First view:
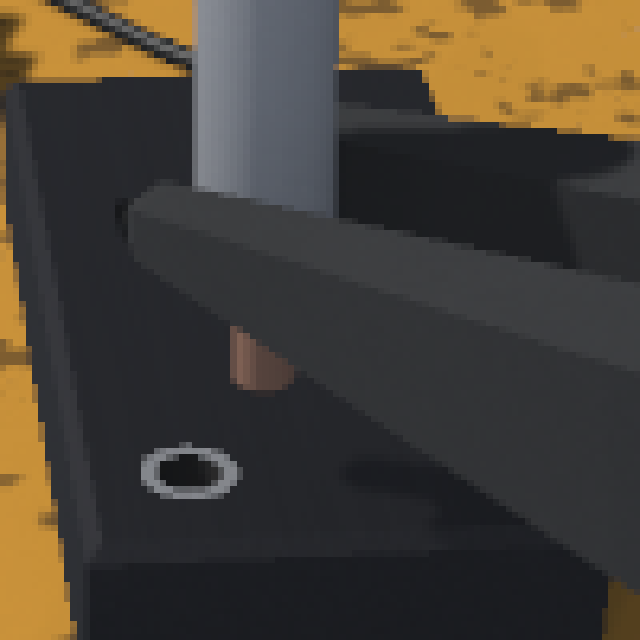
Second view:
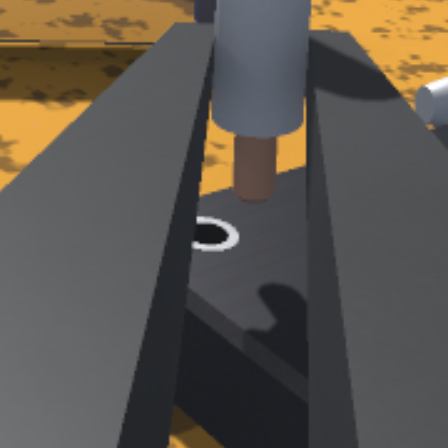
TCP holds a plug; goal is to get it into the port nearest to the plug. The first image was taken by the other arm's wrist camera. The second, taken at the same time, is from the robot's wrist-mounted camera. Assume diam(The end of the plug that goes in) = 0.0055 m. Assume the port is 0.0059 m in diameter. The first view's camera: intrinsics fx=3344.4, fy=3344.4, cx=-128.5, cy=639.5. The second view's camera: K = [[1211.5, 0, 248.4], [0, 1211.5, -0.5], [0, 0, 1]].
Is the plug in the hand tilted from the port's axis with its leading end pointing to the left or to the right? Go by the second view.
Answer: right

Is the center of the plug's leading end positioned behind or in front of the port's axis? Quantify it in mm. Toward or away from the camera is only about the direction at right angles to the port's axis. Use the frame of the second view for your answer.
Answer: 3.8 mm in front

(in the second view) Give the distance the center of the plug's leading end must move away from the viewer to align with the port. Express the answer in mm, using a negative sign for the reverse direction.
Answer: 3.8
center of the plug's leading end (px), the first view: (264, 381)
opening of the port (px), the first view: (189, 472)
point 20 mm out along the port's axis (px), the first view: (197, 274)
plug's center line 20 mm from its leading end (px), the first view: (265, 184)
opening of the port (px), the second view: (206, 233)
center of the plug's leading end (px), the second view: (253, 196)
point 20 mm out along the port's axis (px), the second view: (225, 96)
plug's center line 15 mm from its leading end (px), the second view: (259, 88)
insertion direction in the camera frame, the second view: [-0.13, 0.94, 0.31]
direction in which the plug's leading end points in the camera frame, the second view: [-0.05, 0.95, 0.32]
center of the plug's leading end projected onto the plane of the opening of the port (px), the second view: (244, 253)
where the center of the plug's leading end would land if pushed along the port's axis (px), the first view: (259, 463)

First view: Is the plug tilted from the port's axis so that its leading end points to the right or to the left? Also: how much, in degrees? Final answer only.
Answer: 2° right

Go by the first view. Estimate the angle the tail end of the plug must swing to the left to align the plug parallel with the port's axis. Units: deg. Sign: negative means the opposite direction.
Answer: -2
